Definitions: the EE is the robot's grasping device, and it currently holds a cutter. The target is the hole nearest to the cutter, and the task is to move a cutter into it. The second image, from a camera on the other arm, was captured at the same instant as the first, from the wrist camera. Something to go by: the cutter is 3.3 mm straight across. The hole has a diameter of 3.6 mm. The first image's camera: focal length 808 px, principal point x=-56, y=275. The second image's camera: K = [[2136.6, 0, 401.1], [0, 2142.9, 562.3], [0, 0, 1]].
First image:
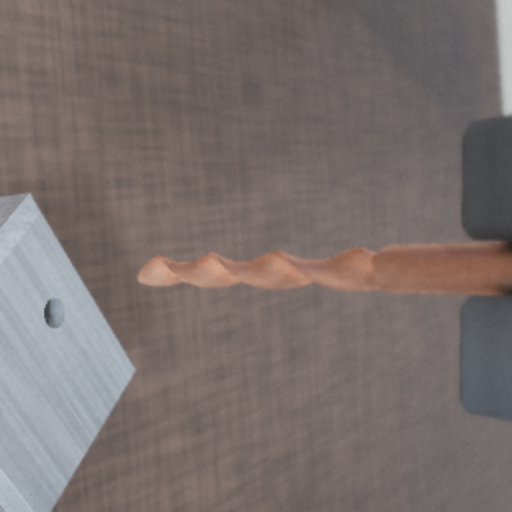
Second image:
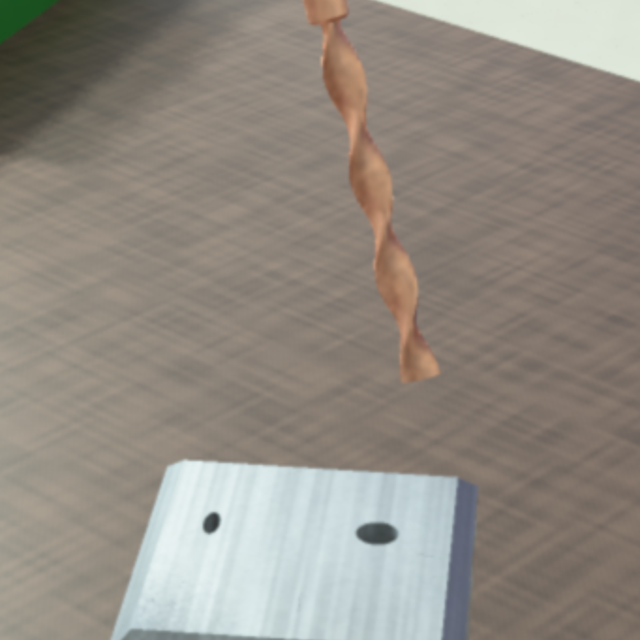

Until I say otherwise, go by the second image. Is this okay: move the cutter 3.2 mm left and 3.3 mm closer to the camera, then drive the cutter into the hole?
Not yet. Tilt the cutter's tail end 16 deg right and 14 deg closer to the camera, pivoting on its leading end. Then make that move, and slide it straight in.
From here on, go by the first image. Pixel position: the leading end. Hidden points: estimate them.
x=148, y=270
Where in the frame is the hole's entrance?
x=54, y=313
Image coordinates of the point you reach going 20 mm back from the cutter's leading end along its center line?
x=289, y=269
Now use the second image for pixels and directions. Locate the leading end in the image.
x=420, y=377
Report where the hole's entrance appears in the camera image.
x=377, y=533
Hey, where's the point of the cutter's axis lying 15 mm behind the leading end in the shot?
x=375, y=199
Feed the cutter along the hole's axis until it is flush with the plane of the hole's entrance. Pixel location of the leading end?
x=415, y=514
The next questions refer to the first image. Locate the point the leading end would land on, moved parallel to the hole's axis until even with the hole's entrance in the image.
x=53, y=274
